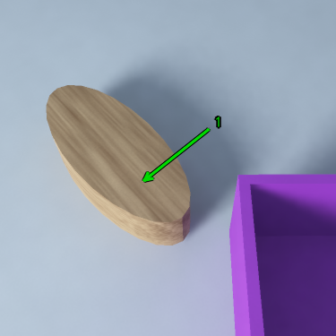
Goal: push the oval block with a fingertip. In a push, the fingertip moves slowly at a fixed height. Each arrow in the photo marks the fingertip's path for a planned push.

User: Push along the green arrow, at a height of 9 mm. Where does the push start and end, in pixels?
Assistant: From (208, 129) to (144, 180)

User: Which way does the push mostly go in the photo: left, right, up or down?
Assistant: left

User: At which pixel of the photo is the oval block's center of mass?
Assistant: (116, 160)

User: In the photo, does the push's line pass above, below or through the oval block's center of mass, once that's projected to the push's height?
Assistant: Below it

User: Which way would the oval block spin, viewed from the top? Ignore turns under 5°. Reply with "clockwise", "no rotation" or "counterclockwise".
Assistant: clockwise
